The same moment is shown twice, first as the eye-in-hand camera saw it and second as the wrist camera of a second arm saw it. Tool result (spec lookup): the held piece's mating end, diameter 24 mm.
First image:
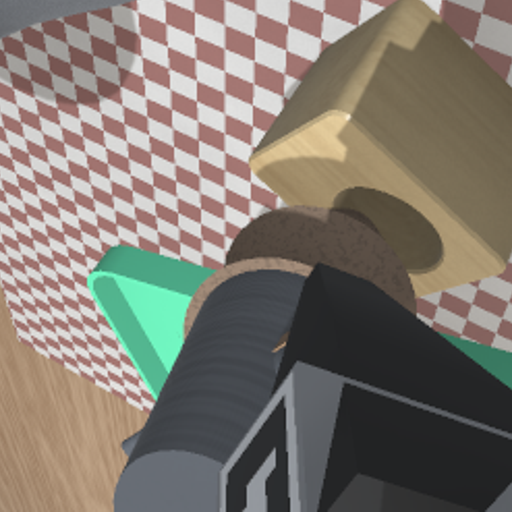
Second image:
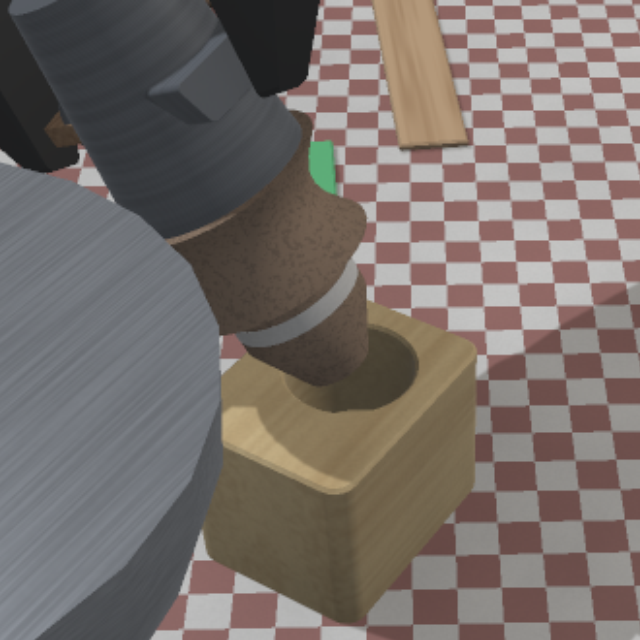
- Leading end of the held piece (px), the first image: [348, 237]
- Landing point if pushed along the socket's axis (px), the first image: [360, 215]
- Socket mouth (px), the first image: [384, 231]
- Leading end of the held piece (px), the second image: [337, 362]
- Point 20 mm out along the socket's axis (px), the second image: [343, 279]
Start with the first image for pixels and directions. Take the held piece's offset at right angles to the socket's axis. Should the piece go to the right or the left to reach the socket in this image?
The right
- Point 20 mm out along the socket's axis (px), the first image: [342, 311]
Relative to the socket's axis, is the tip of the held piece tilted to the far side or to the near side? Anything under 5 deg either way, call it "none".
Far side
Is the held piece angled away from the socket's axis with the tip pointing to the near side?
No
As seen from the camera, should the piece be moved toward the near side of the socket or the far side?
far
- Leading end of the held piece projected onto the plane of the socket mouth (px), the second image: [339, 386]
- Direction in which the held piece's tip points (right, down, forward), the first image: [0.30, -0.28, 0.91]
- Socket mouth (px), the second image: [349, 366]
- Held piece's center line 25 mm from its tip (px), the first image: [312, 305]
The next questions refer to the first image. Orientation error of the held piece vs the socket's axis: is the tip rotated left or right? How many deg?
1 deg left
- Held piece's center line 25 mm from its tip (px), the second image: [264, 252]
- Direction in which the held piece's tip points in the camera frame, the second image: [0.43, 0.67, 0.61]
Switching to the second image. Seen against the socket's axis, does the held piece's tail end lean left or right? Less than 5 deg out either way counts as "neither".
Left
